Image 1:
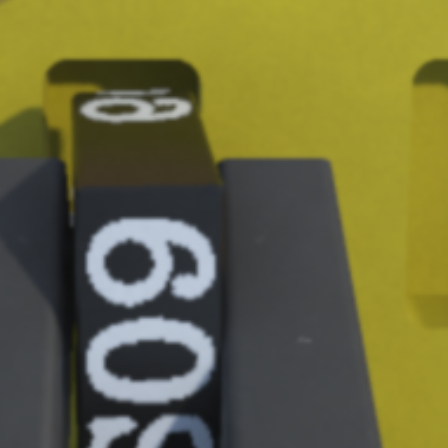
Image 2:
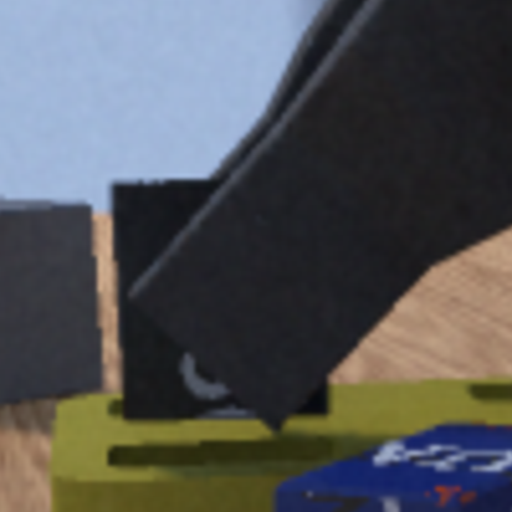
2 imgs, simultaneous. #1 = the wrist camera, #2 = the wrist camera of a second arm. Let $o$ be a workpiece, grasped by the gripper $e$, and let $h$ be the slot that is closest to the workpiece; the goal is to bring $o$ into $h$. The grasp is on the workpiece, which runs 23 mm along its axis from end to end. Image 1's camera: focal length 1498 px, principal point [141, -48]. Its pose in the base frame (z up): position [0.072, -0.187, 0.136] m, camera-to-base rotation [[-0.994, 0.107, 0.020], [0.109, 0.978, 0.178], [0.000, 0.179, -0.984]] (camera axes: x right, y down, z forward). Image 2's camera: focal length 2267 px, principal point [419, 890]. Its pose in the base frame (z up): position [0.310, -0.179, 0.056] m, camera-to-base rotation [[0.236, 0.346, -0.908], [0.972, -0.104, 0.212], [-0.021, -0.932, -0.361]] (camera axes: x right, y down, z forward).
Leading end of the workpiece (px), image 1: [132, 212]
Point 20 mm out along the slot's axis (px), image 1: [118, 290]
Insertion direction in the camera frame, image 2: [0.02, 0.93, 0.36]

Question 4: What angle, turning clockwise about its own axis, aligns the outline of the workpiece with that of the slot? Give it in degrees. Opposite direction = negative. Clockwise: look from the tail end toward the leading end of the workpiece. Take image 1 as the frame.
0

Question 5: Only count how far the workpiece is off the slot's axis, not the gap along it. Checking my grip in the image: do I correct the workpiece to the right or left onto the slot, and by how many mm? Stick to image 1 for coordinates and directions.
Left, 0.9 mm
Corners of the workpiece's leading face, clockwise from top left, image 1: [71, 91], [194, 89], [192, 328], [73, 331]
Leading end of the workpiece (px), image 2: [225, 414]
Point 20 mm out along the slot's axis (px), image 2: [216, 250]
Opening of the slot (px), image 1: [122, 196]
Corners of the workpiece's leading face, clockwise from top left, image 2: [122, 413], [323, 406], [331, 416], [123, 423]
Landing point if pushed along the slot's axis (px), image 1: [133, 197]
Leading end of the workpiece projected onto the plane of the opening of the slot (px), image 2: [227, 450]

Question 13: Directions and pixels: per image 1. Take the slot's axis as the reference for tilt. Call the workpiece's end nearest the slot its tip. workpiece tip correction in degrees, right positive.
3
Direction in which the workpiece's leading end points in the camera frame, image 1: [-0.06, -0.19, 0.98]
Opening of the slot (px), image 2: [226, 451]
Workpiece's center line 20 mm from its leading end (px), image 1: [147, 314]

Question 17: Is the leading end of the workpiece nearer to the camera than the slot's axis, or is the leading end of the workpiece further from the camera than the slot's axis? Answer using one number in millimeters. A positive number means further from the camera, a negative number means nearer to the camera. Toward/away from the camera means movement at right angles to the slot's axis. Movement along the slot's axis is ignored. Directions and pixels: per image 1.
0.1

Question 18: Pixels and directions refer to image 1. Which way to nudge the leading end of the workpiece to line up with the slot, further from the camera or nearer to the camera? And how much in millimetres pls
Nearer, 0.1 mm

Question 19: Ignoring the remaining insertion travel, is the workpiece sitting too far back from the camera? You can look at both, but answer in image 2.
Yes.

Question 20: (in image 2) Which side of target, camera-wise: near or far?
Far.

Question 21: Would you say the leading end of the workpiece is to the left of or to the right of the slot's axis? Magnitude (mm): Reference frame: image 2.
Right, 0.1 mm
